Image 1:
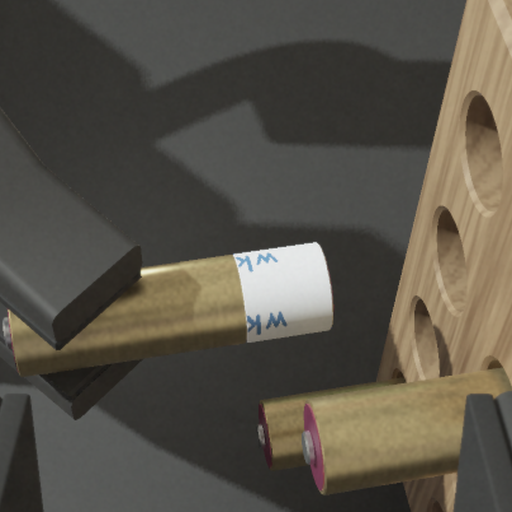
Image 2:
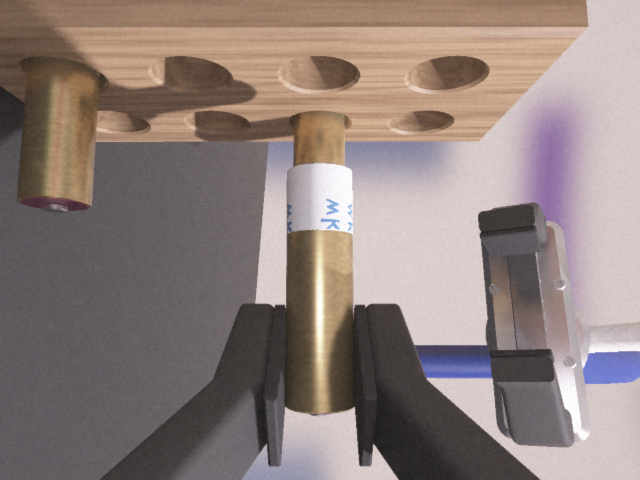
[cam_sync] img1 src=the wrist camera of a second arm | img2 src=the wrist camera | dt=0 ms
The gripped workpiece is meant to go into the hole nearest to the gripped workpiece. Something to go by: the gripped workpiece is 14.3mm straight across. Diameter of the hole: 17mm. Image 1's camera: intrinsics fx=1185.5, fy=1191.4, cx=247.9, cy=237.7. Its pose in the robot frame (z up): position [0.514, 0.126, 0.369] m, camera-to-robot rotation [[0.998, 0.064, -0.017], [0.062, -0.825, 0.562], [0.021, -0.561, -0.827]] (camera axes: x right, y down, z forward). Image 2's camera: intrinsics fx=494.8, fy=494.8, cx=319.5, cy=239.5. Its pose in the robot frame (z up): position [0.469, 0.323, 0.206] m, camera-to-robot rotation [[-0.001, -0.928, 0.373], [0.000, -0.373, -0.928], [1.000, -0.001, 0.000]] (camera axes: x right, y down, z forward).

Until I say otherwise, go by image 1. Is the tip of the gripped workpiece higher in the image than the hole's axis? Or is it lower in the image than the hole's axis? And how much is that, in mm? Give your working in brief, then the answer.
Tip at [324, 286], hole at [448, 261]
Gap along the axis ≈ 21.3 mm
Pushed straight in, it lands at [450, 267]
Its miss has a component of 6.3 px toward the bottom of the picture
Scale that way ≈ 6.12 px/mm
Offset = 6.3 / 6.12 = 1.0 mm
Answer: lower, 1.0 mm
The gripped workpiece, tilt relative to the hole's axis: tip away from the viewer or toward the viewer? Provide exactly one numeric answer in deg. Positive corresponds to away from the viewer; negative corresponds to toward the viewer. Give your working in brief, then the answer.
If it were straight, the gripped workpiece would be seen about 80° from end-on
It's seen about 80° from end-on
Its back end leans 80 - 80 = 0°
Answer: 0
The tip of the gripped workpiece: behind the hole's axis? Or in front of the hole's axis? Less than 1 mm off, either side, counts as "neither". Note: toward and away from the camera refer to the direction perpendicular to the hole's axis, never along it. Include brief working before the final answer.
Image 1: tip at [324, 286], hole at [448, 261]
Image 2: tip at [319, 171], hole at [318, 76]
Let g be the gap along the axis, d the offset away from image 1's camera, and s the offset downward in image 1
s ≈ 1.0 mm
In image 1 it looks 20.2 mm out along the axis: 0.96 g + 0.28 d = 20.2
In image 2 it looks 0.1 mm across the axis (right is positive): -0.86 d - 0.51 s = 0.1
Solving: g = 21.2 mm, d = -0.7 mm
Answer: neither
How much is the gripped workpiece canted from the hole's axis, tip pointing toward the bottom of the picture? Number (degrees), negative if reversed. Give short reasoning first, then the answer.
Tip at [324, 286]
50 mm back along its center line: [13, 332]
If it were straight, that would be at [13, 332]
The difference has a component of 0.1 px toward the top of the picture
At about 6.42 px/mm, that's 0.1 / 6.42 = 0.0 mm
Its back end leans asin(0.0 / 50) = 0° that way
Answer: 0
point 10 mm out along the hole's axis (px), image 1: [389, 269]
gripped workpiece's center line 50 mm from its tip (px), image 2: [320, 407]
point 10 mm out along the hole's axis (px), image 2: [318, 119]
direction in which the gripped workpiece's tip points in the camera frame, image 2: [0.00, -0.99, 0.13]
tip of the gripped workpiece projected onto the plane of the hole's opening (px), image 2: [319, 79]
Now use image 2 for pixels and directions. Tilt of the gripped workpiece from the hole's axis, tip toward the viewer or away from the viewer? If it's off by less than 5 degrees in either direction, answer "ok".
ok
